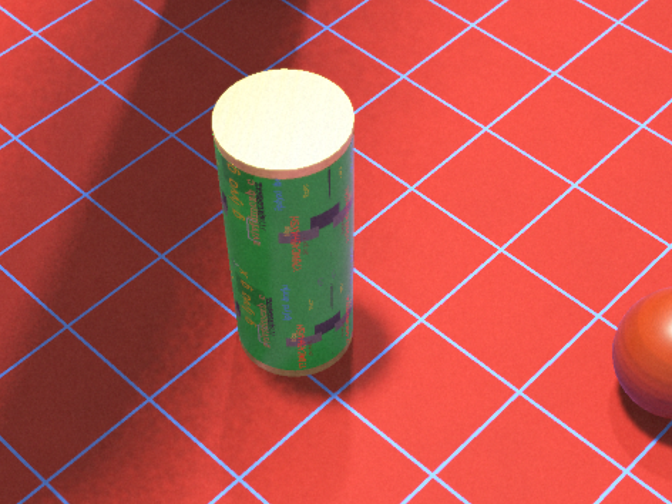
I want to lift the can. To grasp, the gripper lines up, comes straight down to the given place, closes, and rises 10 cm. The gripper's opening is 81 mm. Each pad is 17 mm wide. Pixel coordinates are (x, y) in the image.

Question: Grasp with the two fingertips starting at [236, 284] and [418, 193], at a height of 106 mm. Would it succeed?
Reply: No
